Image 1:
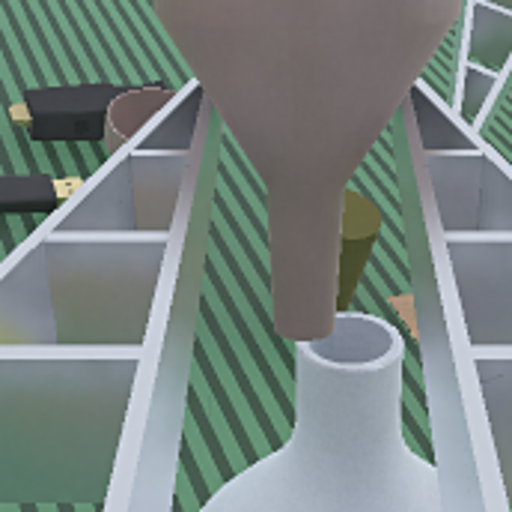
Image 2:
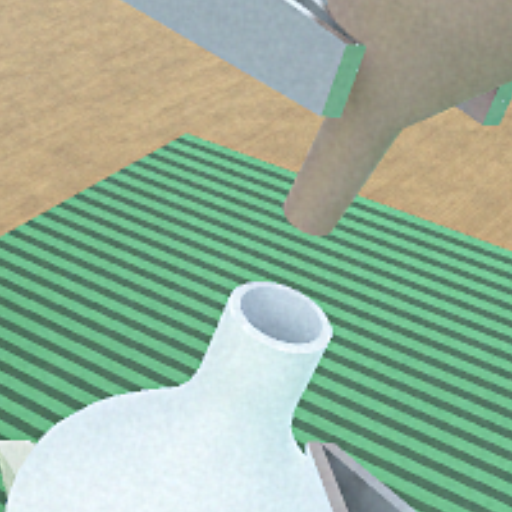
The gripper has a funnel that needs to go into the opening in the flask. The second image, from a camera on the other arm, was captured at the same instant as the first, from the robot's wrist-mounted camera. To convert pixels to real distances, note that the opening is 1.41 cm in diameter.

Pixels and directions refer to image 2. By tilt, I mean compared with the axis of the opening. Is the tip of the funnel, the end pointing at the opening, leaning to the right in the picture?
No
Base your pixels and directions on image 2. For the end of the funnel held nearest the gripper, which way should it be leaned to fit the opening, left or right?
left
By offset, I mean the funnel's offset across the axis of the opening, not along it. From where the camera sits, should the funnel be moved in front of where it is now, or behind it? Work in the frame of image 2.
in front
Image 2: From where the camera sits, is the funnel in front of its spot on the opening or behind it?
behind
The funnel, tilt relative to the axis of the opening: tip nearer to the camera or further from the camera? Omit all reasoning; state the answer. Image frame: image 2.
Further
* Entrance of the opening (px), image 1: (349, 339)
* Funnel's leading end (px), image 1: (304, 327)
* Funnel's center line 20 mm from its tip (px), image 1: (305, 199)
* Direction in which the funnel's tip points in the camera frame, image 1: [-0.01, 0.97, 0.24]
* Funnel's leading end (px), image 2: (308, 215)
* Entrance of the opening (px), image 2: (281, 314)
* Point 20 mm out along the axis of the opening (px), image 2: (329, 211)
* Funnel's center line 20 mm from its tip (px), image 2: (365, 117)
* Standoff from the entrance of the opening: 10 mm
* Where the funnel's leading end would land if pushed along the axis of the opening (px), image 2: (286, 265)
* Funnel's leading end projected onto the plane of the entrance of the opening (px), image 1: (303, 384)
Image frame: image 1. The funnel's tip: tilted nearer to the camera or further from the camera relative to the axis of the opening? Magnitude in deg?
8° nearer
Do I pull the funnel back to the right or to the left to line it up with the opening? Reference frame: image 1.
right
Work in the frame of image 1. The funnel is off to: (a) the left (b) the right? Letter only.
a
